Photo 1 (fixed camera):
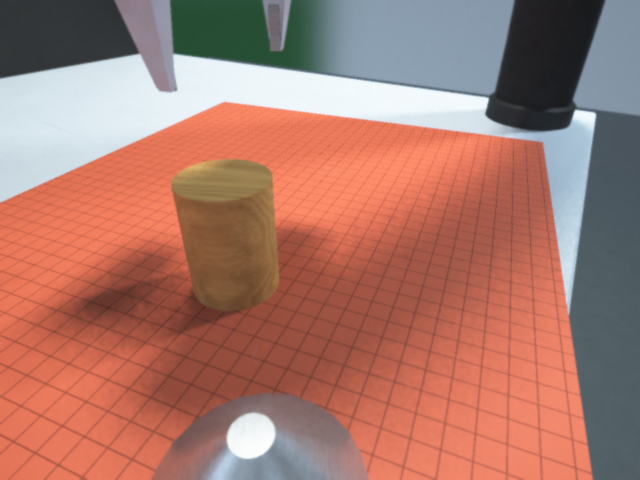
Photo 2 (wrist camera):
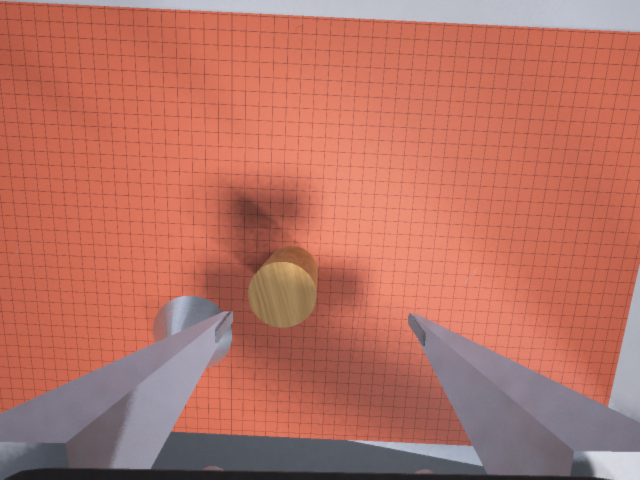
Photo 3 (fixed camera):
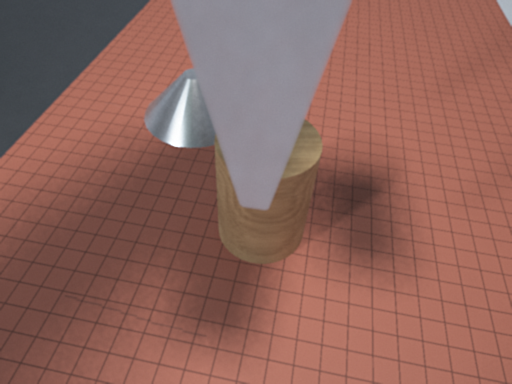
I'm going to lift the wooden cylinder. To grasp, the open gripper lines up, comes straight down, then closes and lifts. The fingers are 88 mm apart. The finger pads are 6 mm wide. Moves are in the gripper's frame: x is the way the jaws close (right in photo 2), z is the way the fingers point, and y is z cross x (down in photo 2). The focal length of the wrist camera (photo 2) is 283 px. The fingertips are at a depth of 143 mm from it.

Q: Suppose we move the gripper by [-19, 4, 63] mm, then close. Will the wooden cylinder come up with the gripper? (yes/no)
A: yes
